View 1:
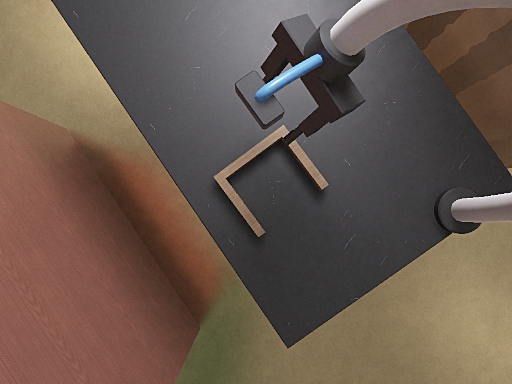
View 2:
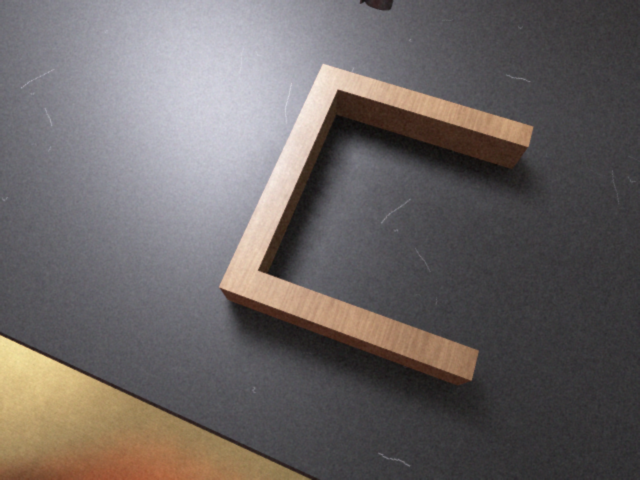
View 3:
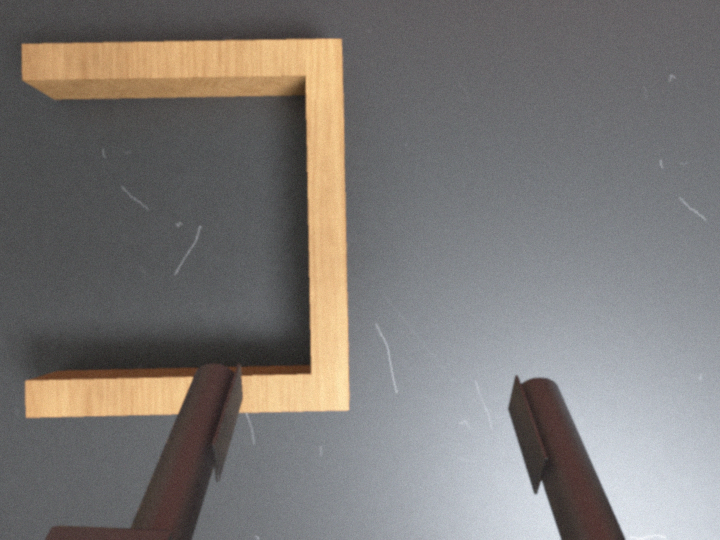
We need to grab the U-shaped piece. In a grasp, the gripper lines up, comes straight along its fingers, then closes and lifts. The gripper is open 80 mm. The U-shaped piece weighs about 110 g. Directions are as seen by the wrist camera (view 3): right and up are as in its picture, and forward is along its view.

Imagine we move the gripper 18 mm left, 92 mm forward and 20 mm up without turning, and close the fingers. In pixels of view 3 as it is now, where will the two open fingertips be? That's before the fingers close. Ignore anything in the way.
(245, 298) and (419, 305)

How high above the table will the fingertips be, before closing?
19 mm

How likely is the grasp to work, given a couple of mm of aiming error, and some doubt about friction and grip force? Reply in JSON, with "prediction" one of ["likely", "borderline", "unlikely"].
{"prediction": "likely"}
